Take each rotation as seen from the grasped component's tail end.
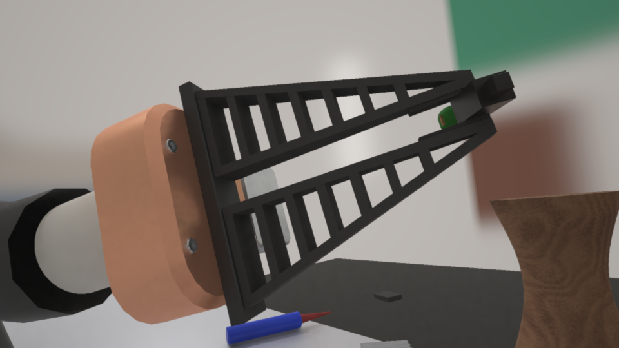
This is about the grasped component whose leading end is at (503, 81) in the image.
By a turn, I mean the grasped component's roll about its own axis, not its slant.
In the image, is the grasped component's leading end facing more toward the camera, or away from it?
Toward
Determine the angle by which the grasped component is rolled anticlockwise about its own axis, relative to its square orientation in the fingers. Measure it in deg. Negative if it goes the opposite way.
0
